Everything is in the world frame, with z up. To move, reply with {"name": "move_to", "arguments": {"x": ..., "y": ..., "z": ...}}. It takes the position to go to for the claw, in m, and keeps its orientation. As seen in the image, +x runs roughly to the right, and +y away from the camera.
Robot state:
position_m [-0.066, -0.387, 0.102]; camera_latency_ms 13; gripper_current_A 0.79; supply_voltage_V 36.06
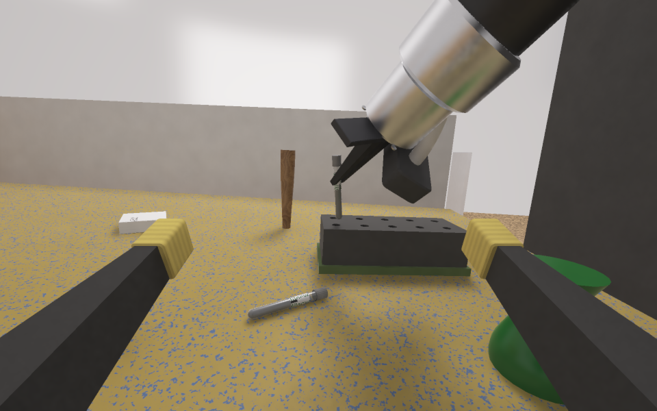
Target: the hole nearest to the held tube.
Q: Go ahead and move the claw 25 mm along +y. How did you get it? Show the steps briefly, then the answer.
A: Now at [-0.066, -0.387, 0.102]
Move by [0.000, 0.025, 0.000]
x: -0.066 + 0.000 = -0.066
y: -0.387 + 0.025 = -0.362
z: 0.102 + 0.000 = 0.102
Answer: {"name": "move_to", "arguments": {"x": -0.066, "y": -0.362, "z": 0.102}}
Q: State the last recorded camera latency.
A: 13 ms
